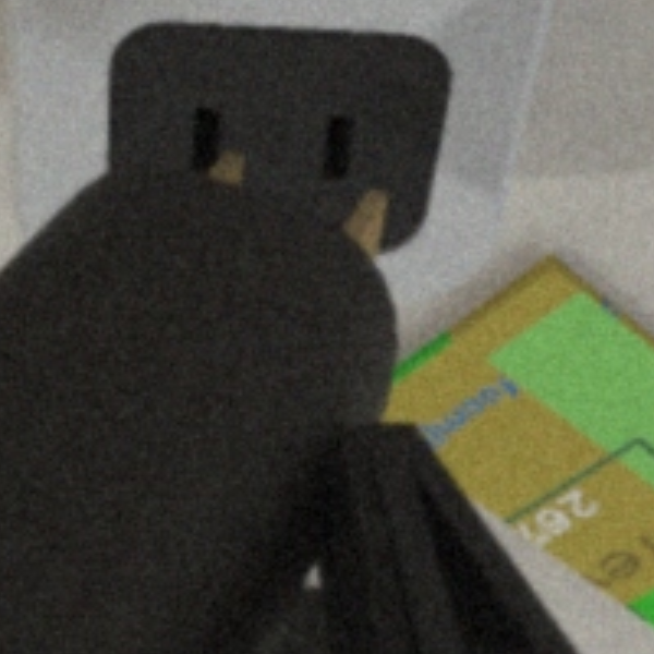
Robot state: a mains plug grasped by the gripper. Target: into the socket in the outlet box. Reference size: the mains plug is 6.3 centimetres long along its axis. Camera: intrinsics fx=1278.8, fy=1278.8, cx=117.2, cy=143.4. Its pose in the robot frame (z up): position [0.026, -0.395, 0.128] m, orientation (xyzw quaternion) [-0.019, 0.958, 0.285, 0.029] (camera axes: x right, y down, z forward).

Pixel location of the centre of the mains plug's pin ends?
(302, 201)
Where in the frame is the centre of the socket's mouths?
(272, 144)
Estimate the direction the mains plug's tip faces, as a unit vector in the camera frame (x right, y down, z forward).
[0.44, -0.43, 0.79]
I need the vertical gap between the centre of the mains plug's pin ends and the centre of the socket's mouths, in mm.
13.6
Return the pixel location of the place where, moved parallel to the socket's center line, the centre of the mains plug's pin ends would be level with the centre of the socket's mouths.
(295, 117)
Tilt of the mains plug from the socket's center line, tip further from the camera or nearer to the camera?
further
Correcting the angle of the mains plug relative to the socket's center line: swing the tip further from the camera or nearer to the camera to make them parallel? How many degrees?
7° nearer
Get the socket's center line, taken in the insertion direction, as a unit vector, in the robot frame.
[0.00, 0.00, -1.00]
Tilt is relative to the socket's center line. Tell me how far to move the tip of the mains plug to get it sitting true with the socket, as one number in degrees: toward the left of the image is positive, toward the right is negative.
22°
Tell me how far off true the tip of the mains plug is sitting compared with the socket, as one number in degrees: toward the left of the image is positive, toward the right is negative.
-22°
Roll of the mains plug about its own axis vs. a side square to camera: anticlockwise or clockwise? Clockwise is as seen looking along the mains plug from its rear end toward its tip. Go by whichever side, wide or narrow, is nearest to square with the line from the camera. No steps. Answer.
anticlockwise
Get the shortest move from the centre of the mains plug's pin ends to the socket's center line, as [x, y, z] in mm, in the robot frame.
[1.9, 3.2, 0.0]
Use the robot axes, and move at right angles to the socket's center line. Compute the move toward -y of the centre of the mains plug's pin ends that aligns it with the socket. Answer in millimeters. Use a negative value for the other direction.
-3.2
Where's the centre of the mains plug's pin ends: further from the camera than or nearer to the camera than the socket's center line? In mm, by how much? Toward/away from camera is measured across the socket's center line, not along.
2.9 mm nearer
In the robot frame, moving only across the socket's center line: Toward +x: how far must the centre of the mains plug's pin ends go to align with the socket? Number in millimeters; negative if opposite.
1.9
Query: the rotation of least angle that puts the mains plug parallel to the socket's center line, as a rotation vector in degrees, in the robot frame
[-4, -23, 0]
